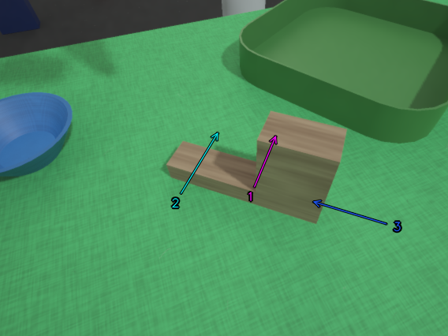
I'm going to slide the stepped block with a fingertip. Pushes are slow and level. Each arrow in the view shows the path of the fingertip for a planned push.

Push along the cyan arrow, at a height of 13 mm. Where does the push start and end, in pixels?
From (181, 193) to (217, 133)

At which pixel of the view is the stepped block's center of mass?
(271, 171)

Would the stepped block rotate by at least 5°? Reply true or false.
true
